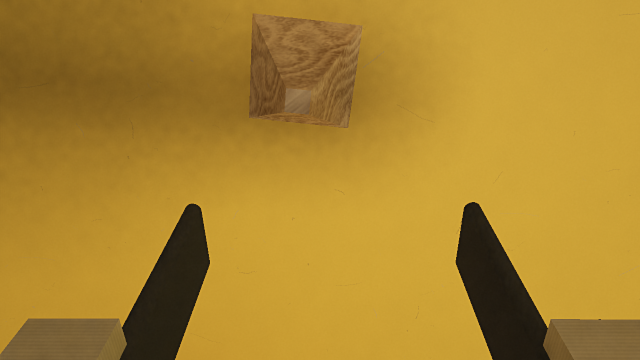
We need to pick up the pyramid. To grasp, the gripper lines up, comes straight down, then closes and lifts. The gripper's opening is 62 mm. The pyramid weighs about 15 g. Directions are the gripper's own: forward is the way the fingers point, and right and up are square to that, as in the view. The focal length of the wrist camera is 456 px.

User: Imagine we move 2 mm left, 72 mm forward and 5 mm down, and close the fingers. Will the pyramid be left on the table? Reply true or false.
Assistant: true

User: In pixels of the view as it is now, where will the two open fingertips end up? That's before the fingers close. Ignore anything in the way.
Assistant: [246, 139] and [405, 137]

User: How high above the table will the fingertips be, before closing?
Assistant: 17 mm

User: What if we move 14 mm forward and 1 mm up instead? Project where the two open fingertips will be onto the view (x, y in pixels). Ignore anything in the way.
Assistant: [217, 205] and [446, 203]

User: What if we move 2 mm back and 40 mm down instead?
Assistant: [223, 355] and [443, 356]
